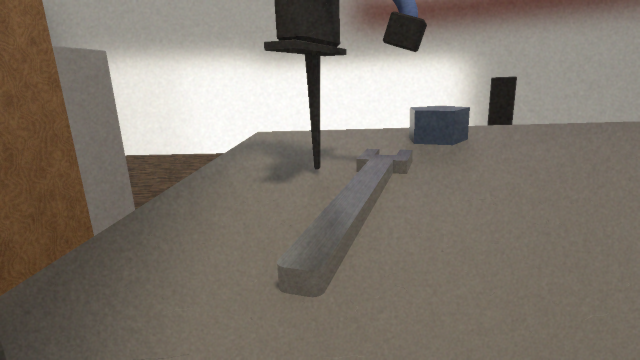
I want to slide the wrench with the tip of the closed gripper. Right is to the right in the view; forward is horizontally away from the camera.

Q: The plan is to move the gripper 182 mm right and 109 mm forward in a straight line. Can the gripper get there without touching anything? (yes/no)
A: no
